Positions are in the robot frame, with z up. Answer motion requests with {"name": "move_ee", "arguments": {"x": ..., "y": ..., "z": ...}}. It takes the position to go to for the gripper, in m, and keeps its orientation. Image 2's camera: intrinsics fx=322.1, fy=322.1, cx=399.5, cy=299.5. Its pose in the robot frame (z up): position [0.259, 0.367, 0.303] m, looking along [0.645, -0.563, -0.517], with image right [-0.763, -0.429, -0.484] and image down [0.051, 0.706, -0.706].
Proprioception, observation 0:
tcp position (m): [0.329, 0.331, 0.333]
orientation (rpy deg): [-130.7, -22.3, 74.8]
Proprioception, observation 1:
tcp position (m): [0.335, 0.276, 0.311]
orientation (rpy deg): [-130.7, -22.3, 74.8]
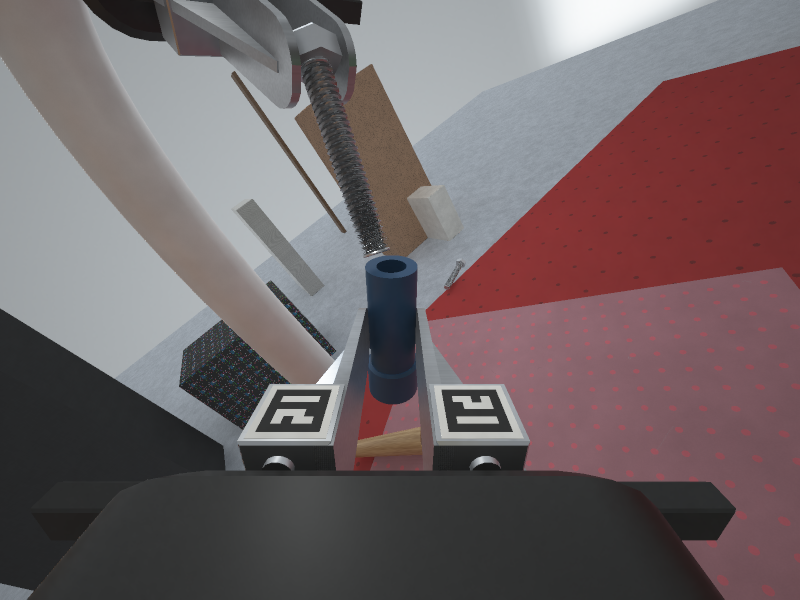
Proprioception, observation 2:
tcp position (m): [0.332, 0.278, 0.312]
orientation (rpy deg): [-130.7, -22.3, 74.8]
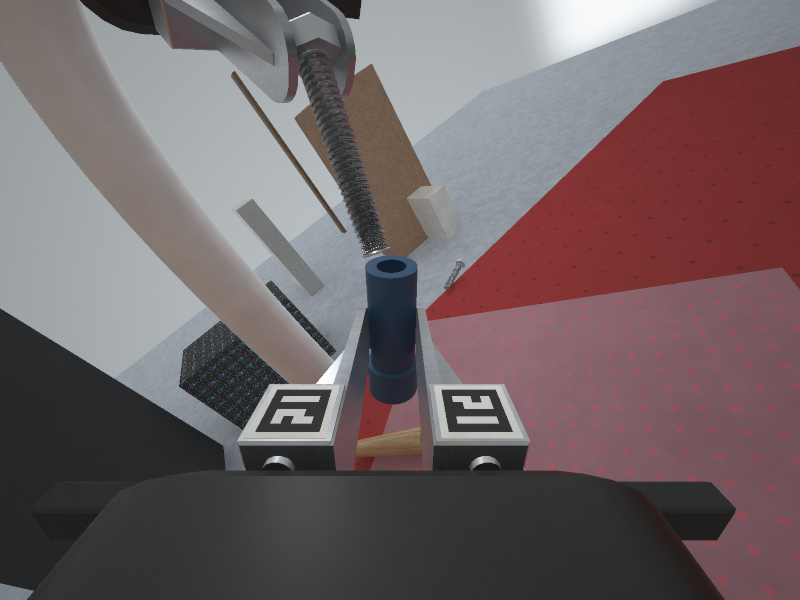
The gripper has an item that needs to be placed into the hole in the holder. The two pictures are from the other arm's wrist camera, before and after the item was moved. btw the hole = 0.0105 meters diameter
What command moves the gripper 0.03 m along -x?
{"name": "move_ee", "arguments": {"x": 0.302, "y": 0.278, "z": 0.312}}
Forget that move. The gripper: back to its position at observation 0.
{"name": "move_ee", "arguments": {"x": 0.329, "y": 0.331, "z": 0.333}}
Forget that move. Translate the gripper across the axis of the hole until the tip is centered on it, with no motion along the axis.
{"name": "move_ee", "arguments": {"x": 0.331, "y": 0.272, "z": 0.309}}
